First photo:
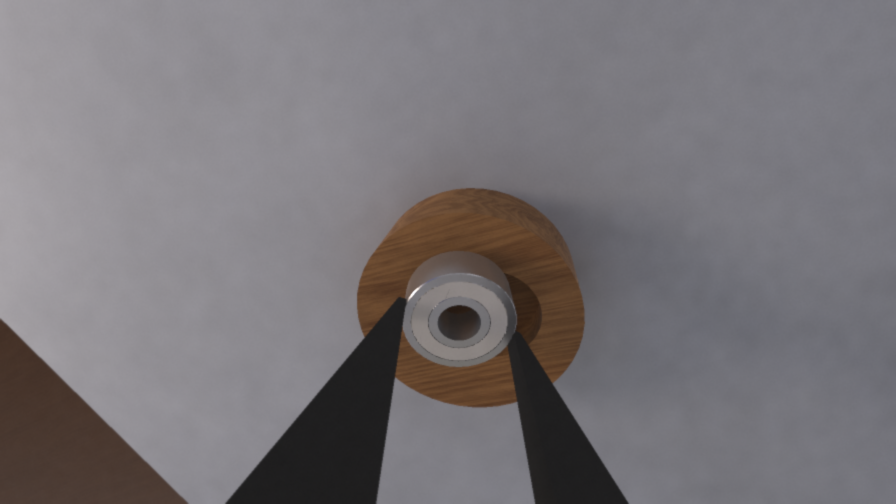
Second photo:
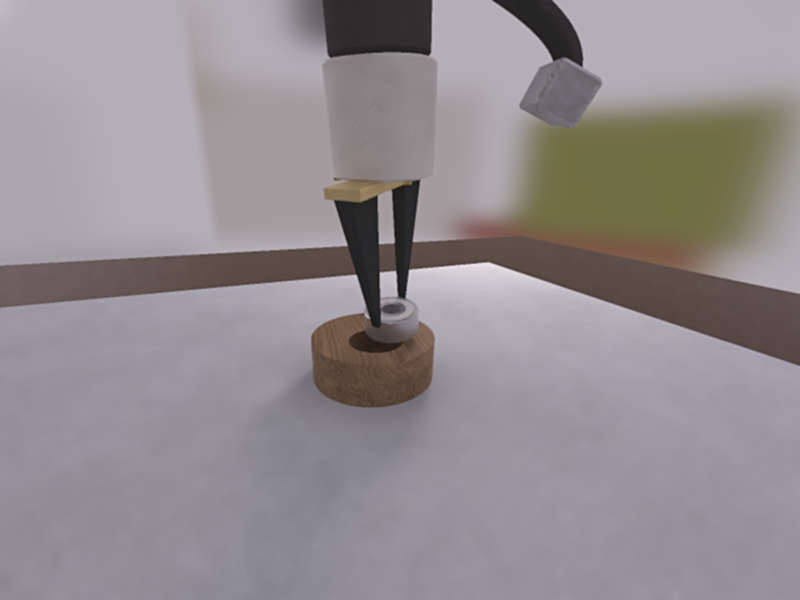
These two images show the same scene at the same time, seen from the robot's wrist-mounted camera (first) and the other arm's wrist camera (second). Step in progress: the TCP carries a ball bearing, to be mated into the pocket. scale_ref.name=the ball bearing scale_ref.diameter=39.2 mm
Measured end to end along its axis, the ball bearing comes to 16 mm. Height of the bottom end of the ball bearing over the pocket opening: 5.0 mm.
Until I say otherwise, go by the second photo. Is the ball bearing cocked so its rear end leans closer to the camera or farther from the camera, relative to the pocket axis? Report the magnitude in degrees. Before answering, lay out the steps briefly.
If it were straight, the ball bearing would be seen about 67° from end-on
It's seen about 58° from end-on
Its rear end leans 67 - 58 = 9° closer to the camera, so its leading end points farther from the camera
=> 9 degrees closer
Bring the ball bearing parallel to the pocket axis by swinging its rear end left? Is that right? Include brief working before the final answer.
Leading end at [391, 327]
10 mm back along its center line: [391, 316]
If it were straight, that would be at [392, 315]
The difference has a component of 0.7 px left
At about 1.37 px/mm, that's 0.7 / 1.37 = 0.5 mm
Its rear end leans asin(0.5 / 10) = 3° that way, so its leading end points right
=> no
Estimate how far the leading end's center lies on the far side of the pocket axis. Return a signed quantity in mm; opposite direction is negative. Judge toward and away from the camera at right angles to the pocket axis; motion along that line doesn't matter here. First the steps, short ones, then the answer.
The second photo: leading end at [391, 327], pocket at [376, 340]
The first photo: leading end at [458, 297], pocket at [490, 315]
Let g be the gap along the axis, d the offset away from the second photo's camera, and s the offset to the right in the second photo
s ≈ 11.5 mm
In the second photo it looks 9.1 mm out along the axis: 0.9 g + 0.43 d - 0.01 s = 9.1
In the first photo it looks -12.8 mm across the axis (right is positive): -0.99 d - 0.17 s = -12.8
Solving: g = 5.0 mm, d = 11.0 mm
=> +11.0
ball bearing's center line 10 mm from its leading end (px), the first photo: [458, 312]
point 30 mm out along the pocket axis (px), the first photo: [485, 365]
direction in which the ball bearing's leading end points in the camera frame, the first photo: [0.01, -0.44, 0.90]
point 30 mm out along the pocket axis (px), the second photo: [376, 300]
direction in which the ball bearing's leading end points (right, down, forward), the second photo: [0.02, 0.89, 0.46]
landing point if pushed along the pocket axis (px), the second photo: [391, 334]
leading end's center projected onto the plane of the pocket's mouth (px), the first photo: [459, 290]
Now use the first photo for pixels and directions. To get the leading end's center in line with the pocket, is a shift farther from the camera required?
yes
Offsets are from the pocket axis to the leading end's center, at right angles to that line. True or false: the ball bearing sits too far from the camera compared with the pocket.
False
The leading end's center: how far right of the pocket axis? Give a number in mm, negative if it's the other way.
-13.4
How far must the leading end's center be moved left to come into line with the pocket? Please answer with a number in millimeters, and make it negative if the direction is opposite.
-13.4
